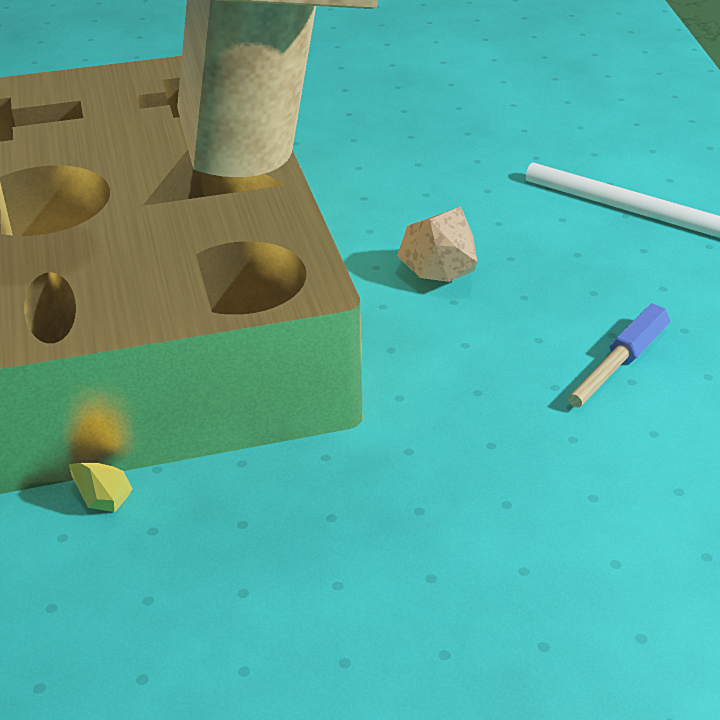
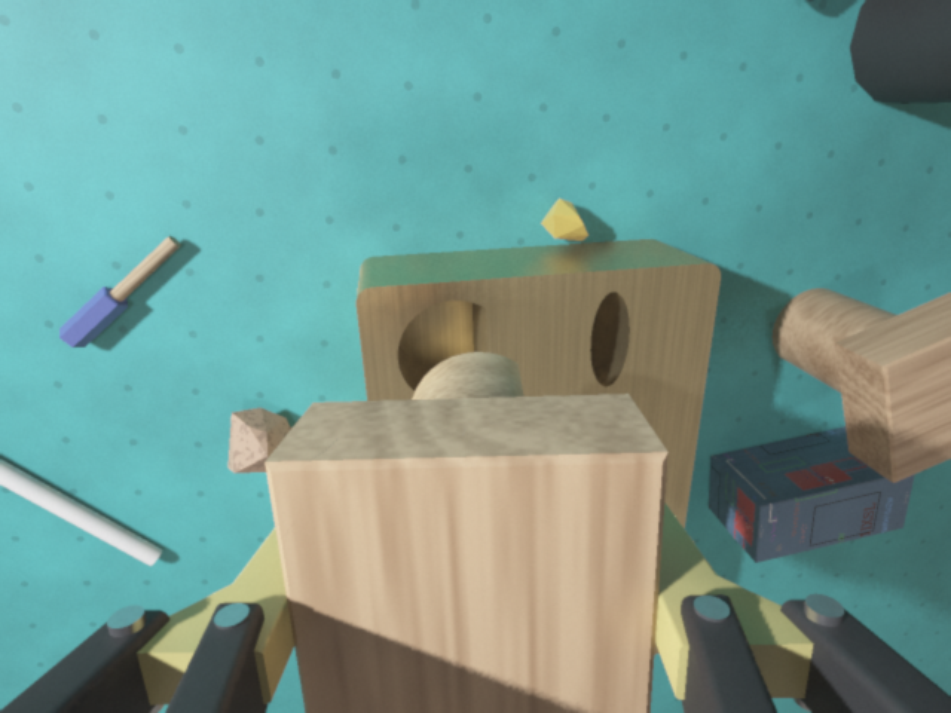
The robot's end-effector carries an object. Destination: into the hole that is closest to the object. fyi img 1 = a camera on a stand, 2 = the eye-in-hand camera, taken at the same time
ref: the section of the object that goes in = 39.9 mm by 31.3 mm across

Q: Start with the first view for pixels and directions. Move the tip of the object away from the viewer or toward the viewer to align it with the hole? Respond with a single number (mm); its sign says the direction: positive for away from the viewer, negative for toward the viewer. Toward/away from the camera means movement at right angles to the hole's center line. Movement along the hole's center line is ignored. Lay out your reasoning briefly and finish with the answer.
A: The first view: tip at (224, 137), hole at (241, 276)
The second view: tip at (479, 418), hole at (454, 354)
Let g be the gap along the axis, d the offset away from the first view's camera, and s the offset to the right in the first view
s ≈ -1.1 mm
In the first view it looks 40.3 mm out along the axis: 0.83 g + 0.56 d = 40.3
In the second view it looks 19.7 mm out along the axis: 0.4 g + 0.86 d - 0.33 s = 19.7
Solving: g = 48.7 mm, d = -0.1 mm
Answer: 0.1

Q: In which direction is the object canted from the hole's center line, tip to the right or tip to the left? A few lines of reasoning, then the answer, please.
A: Tip at (224, 137)
30 mm back along its center line: (235, 43)
If it were straight, that would be at (214, 38)
The difference has a component of 20.4 px to the right
At about 3.68 px/mm, that's 20.4 / 3.68 = 5.5 mm
Its back end leans asin(5.5 / 30) = 11° that way, so its tip points to the left
Answer: Left

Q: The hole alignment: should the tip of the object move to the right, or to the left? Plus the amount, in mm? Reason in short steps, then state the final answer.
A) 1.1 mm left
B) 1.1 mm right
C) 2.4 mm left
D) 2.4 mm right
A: Tip at (224, 137), hole at (241, 276)
Gap along the axis ≈ 48.5 mm
Pushed straight in, it lands at (237, 276)
Its miss has a component of 3.6 px to the left
Scale that way ≈ 3.19 px/mm
Offset = 3.6 / 3.19 = 1.1 mm
Answer: B

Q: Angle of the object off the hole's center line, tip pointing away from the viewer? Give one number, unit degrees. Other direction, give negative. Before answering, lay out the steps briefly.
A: If it were straight, the object would be seen about 63° from end-on
It's seen about 58° from end-on
Its back end leans 63 - 58 = 5° toward the viewer, so its tip points away from the viewer
Answer: 5
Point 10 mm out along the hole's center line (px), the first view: (238, 249)
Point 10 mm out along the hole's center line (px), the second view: (458, 365)
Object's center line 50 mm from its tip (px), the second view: (475, 516)
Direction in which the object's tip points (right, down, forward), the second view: [0.02, -0.29, 0.96]
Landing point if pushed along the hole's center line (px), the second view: (457, 354)
